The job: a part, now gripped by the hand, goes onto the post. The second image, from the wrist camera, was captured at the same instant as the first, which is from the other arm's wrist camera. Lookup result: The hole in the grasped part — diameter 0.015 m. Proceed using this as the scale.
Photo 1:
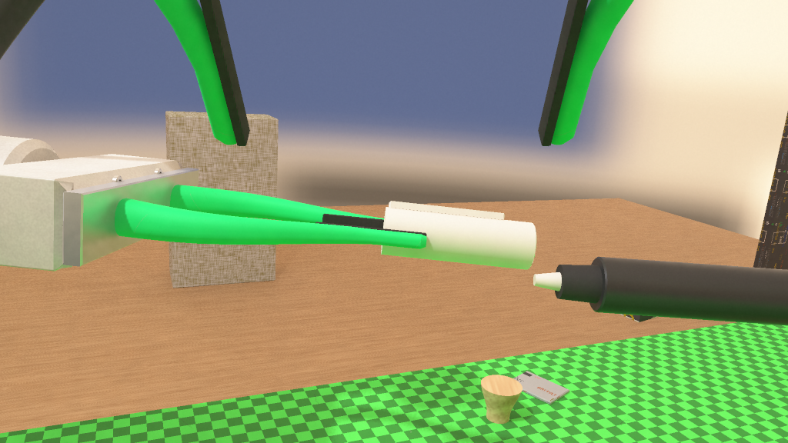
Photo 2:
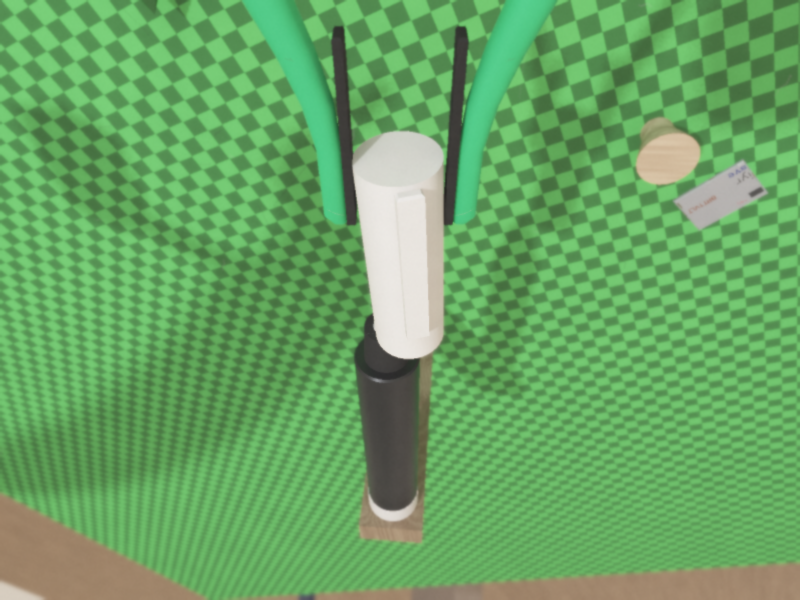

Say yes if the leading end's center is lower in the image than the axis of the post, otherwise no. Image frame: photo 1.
no
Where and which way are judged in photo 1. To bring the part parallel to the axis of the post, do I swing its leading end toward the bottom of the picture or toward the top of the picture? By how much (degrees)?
up, 2°
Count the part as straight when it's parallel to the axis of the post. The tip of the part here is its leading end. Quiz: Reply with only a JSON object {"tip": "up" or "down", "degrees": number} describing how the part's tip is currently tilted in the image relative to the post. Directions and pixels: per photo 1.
{"tip": "down", "degrees": 2}
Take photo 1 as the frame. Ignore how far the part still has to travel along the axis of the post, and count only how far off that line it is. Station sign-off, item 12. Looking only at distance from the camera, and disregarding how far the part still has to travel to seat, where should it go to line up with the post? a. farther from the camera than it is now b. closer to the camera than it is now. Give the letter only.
b
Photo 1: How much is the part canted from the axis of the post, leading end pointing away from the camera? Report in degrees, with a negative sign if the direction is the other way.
3
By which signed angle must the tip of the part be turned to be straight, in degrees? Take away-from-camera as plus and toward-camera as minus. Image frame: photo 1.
-3°
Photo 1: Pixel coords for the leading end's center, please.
(529, 246)
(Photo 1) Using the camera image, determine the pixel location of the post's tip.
(534, 279)
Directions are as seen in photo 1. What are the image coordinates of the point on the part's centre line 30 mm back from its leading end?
(450, 237)
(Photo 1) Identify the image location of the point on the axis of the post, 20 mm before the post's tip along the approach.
(480, 276)
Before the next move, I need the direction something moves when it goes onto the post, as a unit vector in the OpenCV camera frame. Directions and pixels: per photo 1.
[1.00, 0.07, 0.00]
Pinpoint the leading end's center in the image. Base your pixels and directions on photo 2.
(409, 331)
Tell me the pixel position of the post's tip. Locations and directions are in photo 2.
(384, 304)
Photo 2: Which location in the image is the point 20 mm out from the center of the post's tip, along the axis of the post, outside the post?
(382, 251)
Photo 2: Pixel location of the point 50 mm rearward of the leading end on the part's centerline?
(399, 179)
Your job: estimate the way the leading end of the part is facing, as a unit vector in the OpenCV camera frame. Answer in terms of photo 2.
[0.06, 0.65, 0.76]
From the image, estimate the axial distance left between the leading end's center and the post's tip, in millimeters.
1.4 mm
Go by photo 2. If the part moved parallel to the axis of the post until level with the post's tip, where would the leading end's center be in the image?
(409, 335)
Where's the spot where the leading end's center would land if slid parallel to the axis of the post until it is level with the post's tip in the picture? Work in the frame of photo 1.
(533, 246)
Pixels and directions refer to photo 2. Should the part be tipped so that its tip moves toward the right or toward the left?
Its tip should move toward the left.
